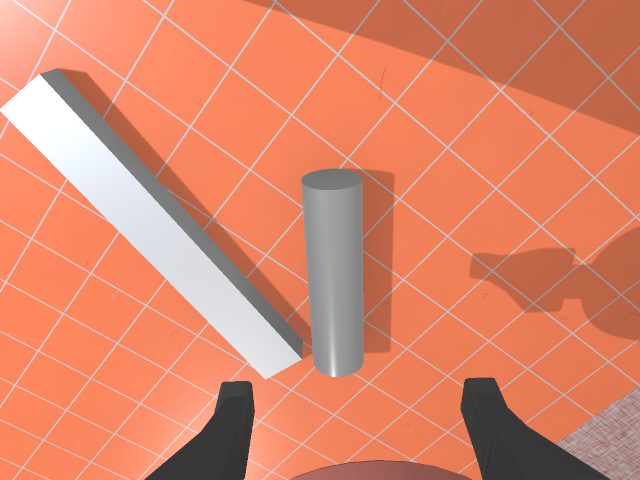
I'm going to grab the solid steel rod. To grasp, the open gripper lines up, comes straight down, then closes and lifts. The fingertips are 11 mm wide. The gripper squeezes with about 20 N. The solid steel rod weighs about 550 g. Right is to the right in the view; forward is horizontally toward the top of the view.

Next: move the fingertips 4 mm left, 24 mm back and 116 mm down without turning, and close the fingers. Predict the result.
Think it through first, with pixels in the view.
Open fingertips: [274, 270] and [393, 268]
Their height above the table: 6 mm
Way in: clear.
The fingers overlap it by 23 mm from their tips.
Width at the pads: 28 mm
Once gripped, the pads press on it head-on.
Weight: about 550 g
Center of mass: [335, 277], 0 mm horizontally from the middle of where it's gripped
The pads can hold that.
Answer: It's held firmly, and lifts cleanly.
